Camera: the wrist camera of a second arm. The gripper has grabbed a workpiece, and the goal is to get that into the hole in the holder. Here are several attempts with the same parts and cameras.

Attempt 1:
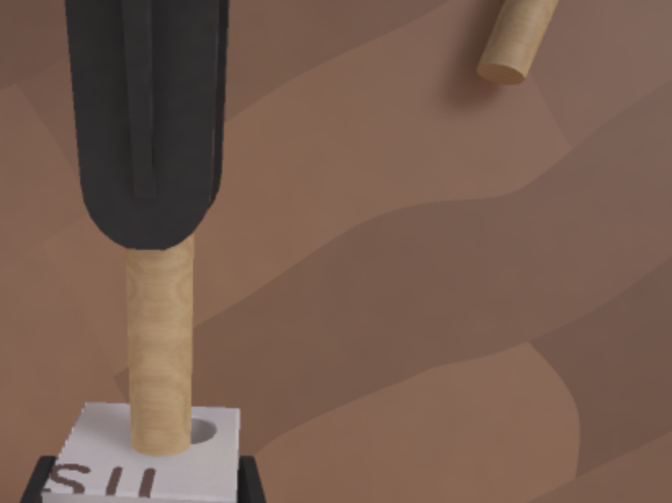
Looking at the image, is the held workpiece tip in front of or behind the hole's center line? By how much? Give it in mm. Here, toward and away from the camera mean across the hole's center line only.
in front, 7 mm

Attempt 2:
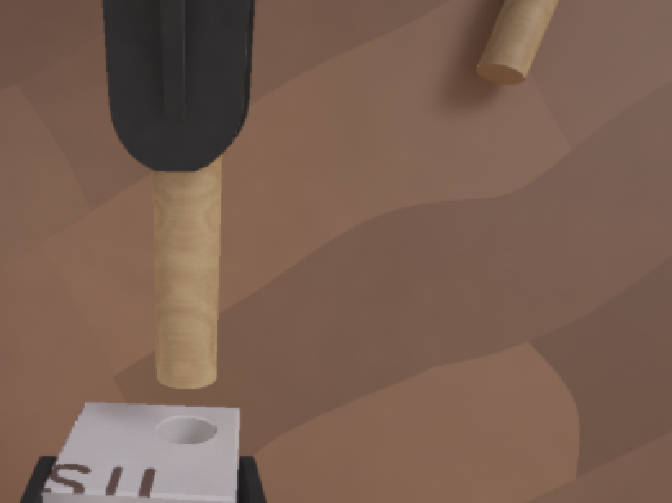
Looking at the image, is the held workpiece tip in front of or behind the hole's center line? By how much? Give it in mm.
0 mm

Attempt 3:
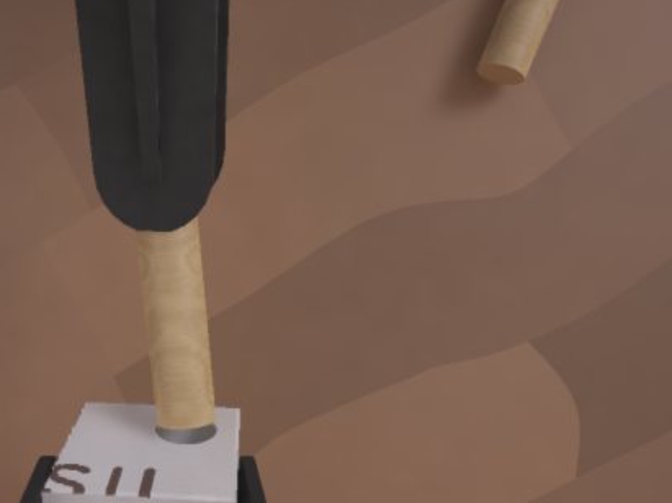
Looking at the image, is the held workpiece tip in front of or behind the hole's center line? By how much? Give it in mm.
in front, 2 mm

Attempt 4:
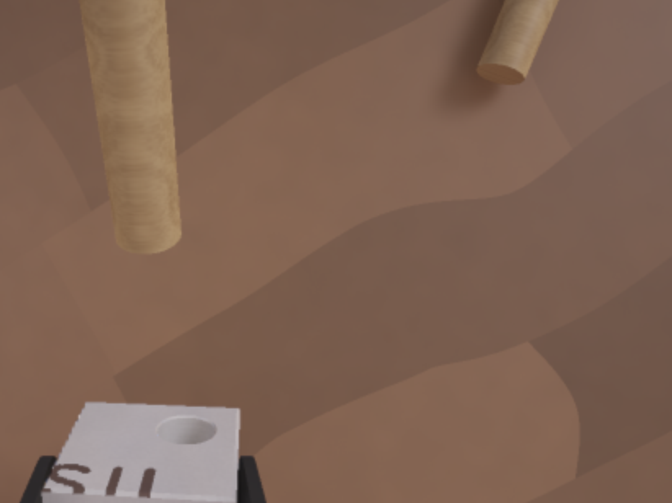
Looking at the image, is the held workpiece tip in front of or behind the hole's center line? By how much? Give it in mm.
behind, 1 mm

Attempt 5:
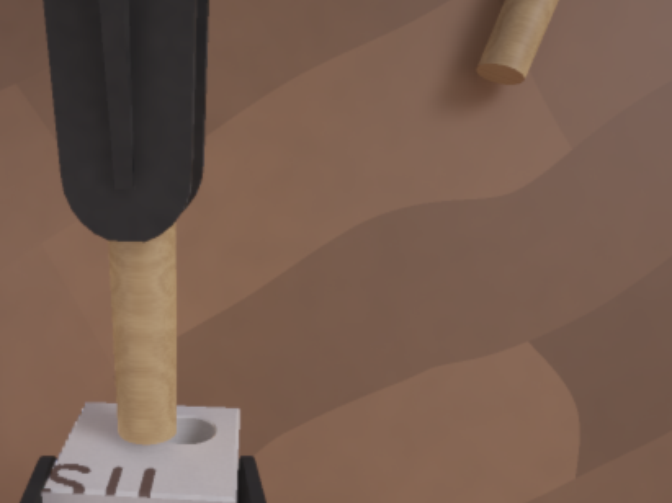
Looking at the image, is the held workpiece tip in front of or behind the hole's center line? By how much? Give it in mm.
in front, 3 mm

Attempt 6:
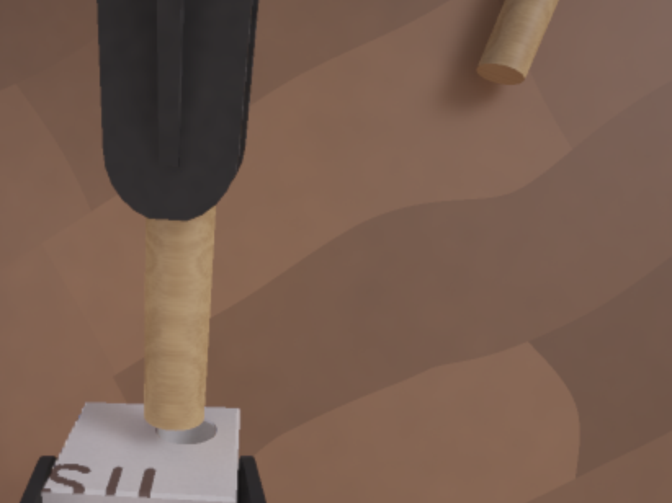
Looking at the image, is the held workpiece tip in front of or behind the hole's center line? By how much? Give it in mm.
in front, 4 mm

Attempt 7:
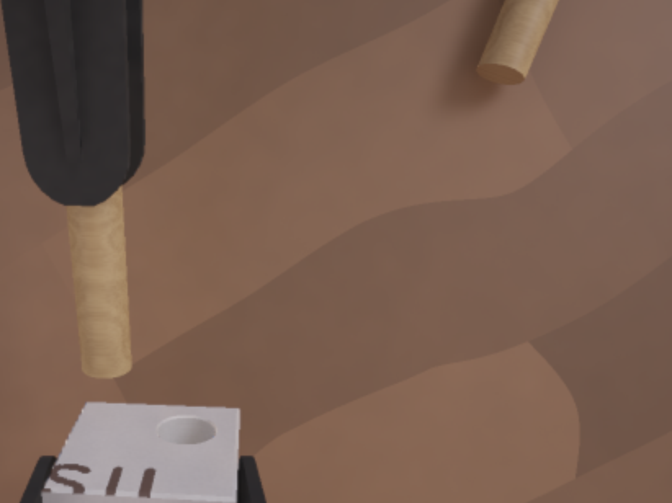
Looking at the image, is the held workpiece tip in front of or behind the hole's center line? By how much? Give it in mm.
behind, 26 mm

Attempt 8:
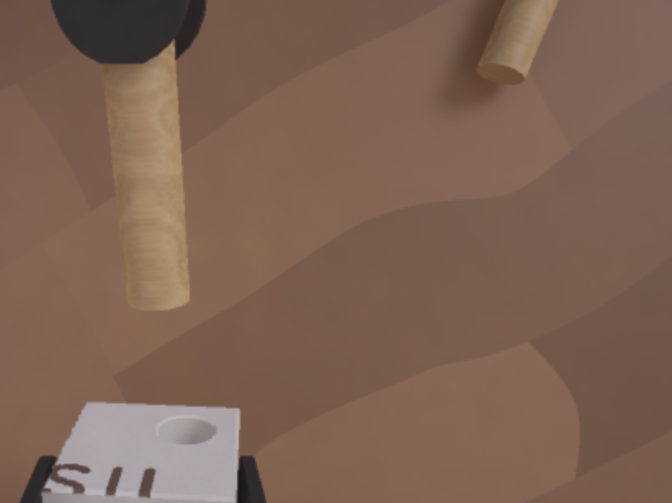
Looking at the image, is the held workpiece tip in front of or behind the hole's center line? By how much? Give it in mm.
behind, 1 mm
